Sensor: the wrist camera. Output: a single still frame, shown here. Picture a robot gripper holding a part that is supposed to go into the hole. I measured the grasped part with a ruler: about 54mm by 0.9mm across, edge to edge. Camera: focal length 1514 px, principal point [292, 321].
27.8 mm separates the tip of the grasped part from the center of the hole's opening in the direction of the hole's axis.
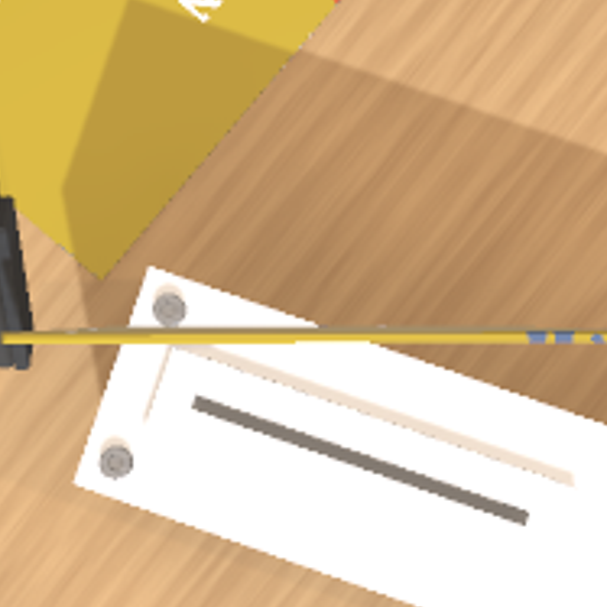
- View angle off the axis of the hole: 4 degrees
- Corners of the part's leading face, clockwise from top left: [122, 326], [490, 325], [490, 332], [122, 333]
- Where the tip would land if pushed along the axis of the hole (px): [311, 332]
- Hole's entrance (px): [359, 460]

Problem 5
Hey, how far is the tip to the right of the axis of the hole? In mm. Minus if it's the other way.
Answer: -8

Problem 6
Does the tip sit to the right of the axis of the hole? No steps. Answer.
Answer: No
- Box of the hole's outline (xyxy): [190, 394, 530, 526]
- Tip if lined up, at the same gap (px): [360, 473]

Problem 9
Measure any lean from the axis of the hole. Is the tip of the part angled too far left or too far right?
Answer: Too far left
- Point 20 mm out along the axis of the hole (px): [360, 469]

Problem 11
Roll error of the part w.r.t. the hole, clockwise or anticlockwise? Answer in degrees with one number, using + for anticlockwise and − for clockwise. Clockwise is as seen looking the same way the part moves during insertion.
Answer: +19

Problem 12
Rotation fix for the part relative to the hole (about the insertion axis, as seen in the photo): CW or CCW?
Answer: CW
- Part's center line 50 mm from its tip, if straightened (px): [292, 321]
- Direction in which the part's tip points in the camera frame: [-0.01, 0.00, 1.00]
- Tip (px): [306, 329]

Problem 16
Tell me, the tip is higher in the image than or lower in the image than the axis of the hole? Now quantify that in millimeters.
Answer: Higher, 20 mm

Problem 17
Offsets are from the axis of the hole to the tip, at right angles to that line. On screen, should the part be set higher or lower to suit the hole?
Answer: lower
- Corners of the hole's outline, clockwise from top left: [195, 394], [530, 511], [525, 526], [190, 408]

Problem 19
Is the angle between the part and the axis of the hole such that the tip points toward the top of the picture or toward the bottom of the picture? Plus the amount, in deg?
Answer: Up, 1 degree
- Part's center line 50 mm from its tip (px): [317, 333]
